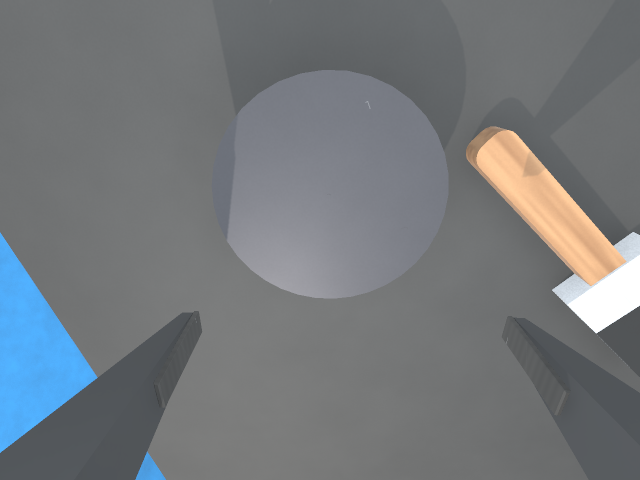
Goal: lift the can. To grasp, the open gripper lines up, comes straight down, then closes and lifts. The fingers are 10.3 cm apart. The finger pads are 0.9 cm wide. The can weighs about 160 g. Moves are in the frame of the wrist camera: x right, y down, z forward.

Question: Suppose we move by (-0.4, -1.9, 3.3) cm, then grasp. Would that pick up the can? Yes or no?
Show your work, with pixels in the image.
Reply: Open fingertips: (217, 260) and (455, 264)
Their height above the table: 2.2 cm
Way in: clear.
The fingers overlap it by 1.3 cm from their tips.
They meet a corner or a slope.
That's too steep for friction to hold.
Answer: No

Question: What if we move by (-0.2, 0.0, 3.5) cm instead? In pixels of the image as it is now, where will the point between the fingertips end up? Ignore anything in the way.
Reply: (340, 304)

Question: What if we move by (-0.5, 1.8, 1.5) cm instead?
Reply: (336, 361)
